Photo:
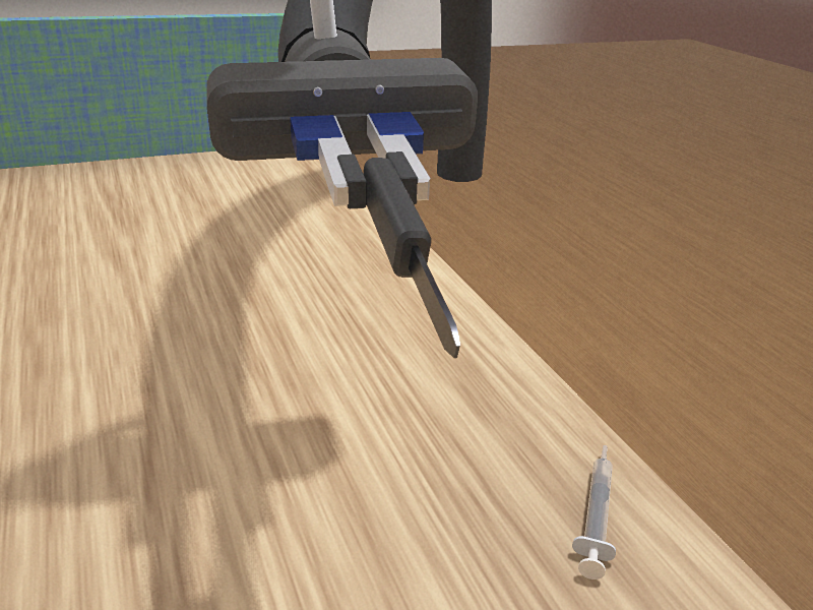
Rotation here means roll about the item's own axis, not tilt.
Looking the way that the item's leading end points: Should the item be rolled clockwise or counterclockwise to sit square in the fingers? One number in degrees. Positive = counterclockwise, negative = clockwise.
-6.3
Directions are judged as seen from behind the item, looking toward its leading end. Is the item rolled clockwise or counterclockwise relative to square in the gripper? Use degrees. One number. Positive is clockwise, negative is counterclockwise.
-6.3
